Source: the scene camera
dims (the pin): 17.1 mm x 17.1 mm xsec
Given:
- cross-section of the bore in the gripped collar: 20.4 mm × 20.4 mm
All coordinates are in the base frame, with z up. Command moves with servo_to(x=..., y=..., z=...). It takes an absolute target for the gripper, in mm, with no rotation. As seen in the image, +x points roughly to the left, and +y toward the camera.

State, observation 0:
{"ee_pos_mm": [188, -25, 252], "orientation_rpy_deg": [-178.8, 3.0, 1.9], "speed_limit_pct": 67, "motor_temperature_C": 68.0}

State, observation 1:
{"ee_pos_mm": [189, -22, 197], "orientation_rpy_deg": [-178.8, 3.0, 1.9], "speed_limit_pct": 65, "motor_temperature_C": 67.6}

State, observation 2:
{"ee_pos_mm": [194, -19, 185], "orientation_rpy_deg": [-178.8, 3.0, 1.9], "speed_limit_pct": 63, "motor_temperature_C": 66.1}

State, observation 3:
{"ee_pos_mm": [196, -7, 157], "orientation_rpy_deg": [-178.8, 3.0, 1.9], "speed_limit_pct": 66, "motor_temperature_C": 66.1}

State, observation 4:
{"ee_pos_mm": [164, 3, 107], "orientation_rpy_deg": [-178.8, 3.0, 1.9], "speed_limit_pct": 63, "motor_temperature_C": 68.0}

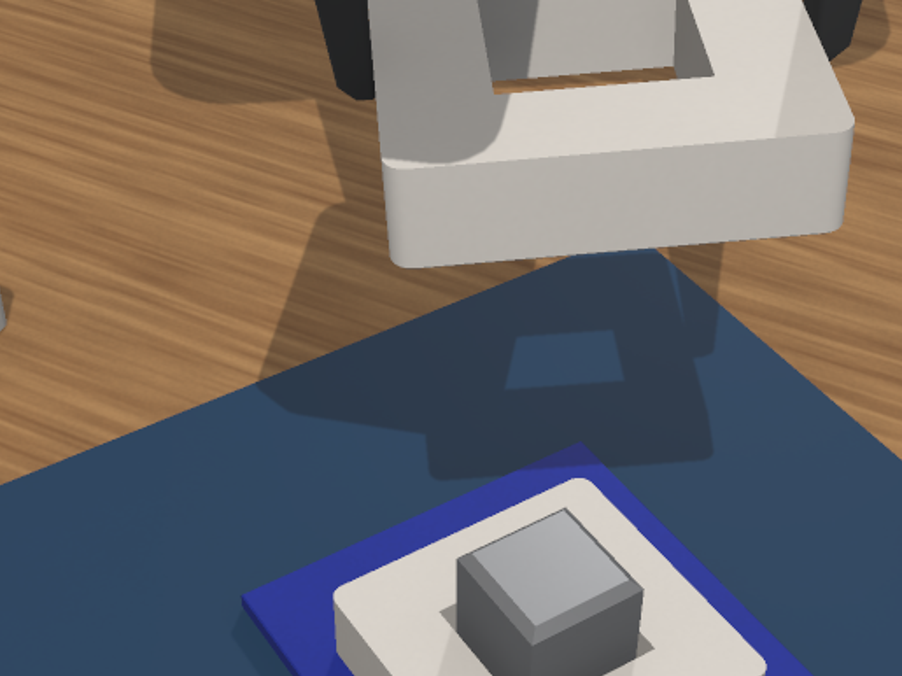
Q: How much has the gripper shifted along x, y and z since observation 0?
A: [-24, 28, -145]
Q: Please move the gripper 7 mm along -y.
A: servo_to(x=164, y=-4, z=107)
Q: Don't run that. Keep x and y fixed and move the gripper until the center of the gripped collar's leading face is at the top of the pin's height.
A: servo_to(x=164, y=3, z=40)
